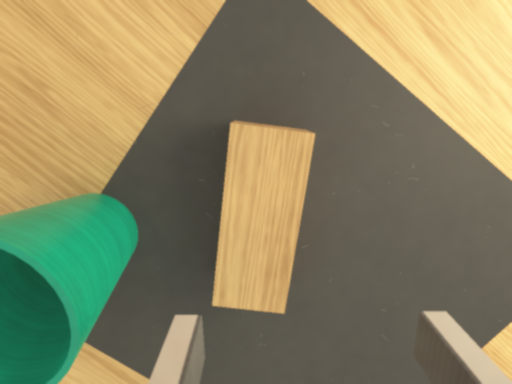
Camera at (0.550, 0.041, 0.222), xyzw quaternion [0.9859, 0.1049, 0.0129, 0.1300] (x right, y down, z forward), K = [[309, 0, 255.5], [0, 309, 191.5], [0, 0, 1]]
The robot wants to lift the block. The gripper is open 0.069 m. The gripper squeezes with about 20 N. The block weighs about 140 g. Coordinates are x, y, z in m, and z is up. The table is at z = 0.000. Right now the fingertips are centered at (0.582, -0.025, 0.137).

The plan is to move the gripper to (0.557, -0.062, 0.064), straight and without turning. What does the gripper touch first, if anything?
Nothing
